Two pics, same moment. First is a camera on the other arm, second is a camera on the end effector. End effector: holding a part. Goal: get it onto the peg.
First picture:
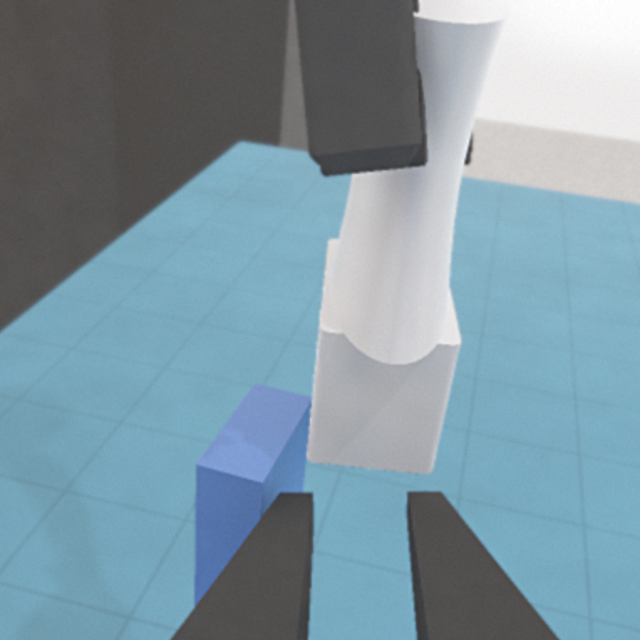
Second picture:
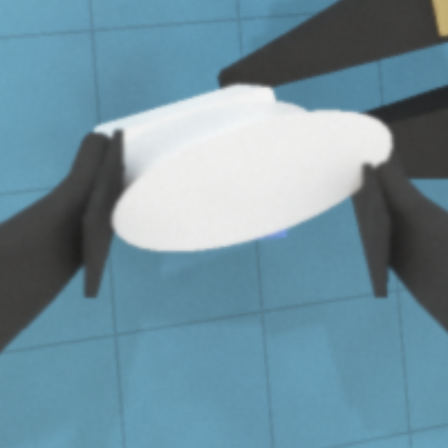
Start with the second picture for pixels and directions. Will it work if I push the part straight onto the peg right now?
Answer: Not yet. Roll the part 14° clockwise, as seen from its rear end. Move the part 10.5 mm right and 13.9 mm down in the image. Then push it straight on.
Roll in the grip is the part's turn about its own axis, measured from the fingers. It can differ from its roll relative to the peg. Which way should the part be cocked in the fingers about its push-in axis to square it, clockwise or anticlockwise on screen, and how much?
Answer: clockwise, 16°
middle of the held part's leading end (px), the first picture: (368, 408)
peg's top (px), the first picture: (258, 428)
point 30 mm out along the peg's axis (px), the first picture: (270, 238)
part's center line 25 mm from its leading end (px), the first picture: (392, 257)
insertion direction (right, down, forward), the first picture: [-0.08, 0.83, 0.55]
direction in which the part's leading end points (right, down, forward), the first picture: [-0.08, 0.83, 0.55]
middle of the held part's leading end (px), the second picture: (180, 147)
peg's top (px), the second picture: (230, 216)
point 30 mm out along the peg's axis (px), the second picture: (272, 240)
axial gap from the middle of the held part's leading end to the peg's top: 1.5 mm
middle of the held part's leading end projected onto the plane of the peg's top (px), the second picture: (179, 147)
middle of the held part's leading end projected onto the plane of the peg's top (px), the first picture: (367, 415)
